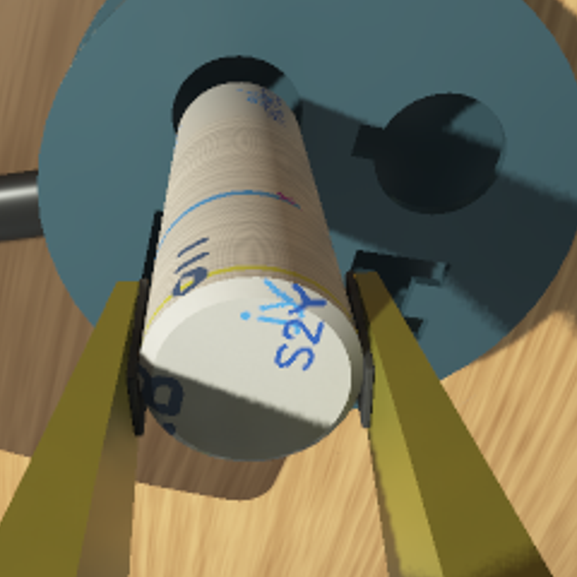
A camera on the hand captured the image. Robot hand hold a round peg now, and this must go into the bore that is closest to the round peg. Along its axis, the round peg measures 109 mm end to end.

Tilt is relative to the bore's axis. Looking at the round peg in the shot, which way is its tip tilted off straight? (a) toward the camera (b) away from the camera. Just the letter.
b

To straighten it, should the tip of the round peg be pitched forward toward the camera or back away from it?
The tip should be pitched forward toward the camera.

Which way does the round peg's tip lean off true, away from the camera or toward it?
Away

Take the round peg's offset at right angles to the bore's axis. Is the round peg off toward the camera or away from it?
away

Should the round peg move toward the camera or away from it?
toward

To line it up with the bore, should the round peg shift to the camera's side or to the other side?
the camera's side
